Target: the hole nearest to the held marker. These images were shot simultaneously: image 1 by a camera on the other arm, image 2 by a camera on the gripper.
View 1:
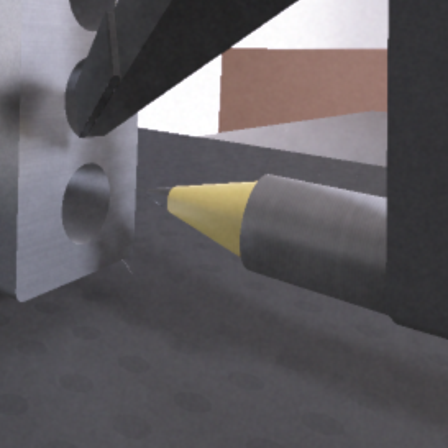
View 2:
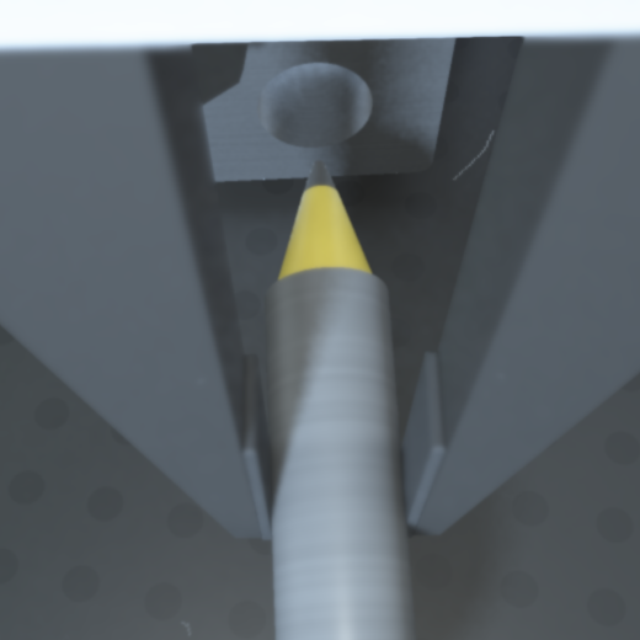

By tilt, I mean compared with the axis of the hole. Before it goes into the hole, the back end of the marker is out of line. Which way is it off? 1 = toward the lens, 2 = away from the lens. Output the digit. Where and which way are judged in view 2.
2
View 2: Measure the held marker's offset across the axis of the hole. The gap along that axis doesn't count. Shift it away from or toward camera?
Away
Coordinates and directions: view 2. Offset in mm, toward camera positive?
6 mm
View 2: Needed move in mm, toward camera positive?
-6 mm
